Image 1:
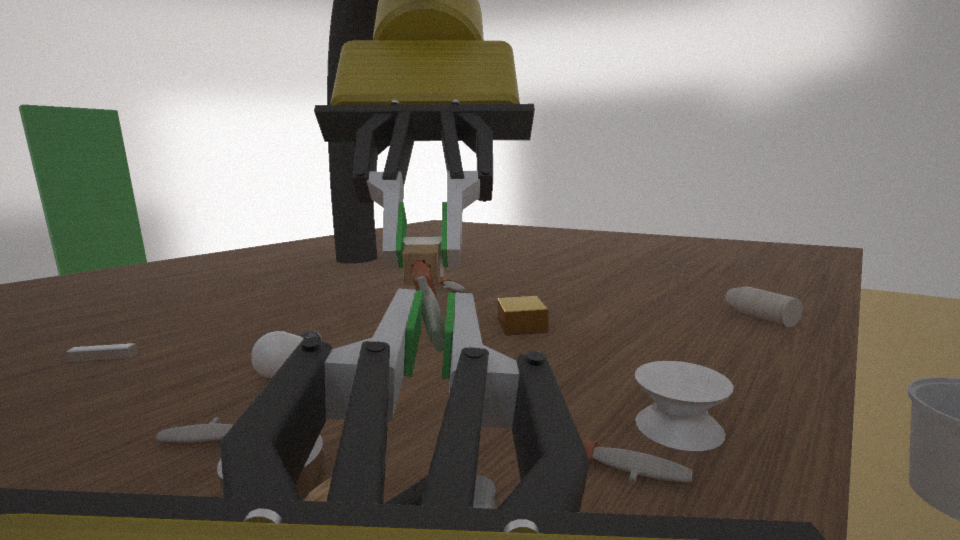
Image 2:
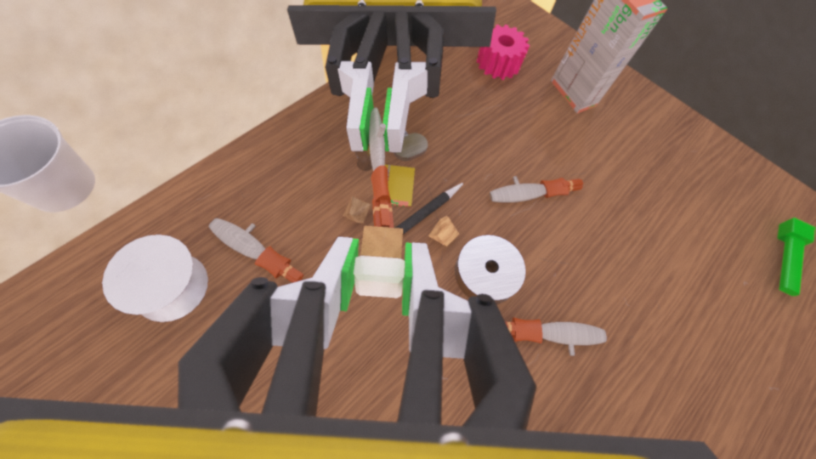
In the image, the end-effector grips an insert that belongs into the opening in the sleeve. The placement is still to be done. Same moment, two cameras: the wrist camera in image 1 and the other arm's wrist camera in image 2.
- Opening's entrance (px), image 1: (420, 269)
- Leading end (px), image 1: (420, 268)
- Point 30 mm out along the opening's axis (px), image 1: (414, 293)
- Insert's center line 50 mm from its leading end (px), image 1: (431, 314)
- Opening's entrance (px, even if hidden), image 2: (383, 236)
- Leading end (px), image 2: (384, 229)
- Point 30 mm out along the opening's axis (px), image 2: (388, 180)
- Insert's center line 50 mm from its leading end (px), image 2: (376, 142)
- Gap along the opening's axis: 0.25 cm
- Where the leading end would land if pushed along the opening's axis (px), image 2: (383, 234)
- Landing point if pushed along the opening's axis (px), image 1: (420, 266)

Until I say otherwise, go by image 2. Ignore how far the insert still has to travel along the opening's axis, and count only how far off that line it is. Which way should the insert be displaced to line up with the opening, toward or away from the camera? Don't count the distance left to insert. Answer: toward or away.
away

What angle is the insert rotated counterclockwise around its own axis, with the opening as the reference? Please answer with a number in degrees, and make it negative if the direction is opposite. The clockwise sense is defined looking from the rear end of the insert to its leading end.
12

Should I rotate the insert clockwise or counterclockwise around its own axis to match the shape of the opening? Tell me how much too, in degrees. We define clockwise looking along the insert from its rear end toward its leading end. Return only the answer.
Clockwise, 12°

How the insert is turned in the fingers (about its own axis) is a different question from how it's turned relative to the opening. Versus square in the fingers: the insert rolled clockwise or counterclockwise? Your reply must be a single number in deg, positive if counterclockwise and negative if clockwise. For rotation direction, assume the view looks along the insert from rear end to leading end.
18

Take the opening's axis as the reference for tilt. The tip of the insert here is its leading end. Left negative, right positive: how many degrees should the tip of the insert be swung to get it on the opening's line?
-9°

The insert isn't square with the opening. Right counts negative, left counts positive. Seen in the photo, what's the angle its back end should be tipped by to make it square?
-9°

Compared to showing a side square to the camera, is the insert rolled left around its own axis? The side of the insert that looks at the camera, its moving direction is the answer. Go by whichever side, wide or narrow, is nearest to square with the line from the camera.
No
